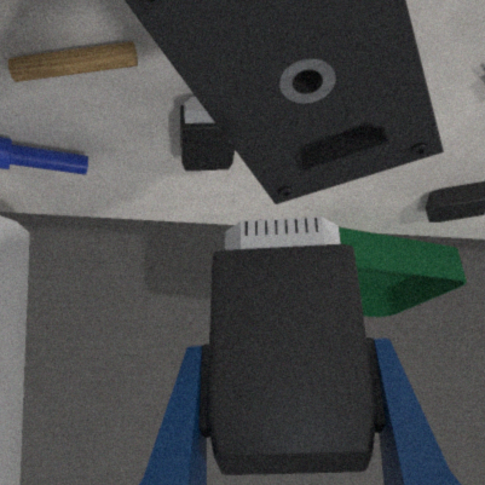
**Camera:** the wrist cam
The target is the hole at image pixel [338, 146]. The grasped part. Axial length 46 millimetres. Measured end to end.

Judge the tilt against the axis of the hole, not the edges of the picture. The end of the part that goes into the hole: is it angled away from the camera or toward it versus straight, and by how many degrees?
Away from the camera, 4°

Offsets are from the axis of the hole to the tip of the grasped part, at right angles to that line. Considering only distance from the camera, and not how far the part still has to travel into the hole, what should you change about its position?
Move it farther from the camera

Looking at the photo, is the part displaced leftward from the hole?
Yes

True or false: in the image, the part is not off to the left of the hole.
False

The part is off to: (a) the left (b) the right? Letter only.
a

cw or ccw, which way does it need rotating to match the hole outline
ccw

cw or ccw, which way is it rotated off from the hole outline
cw

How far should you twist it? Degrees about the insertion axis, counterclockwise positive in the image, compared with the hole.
+21
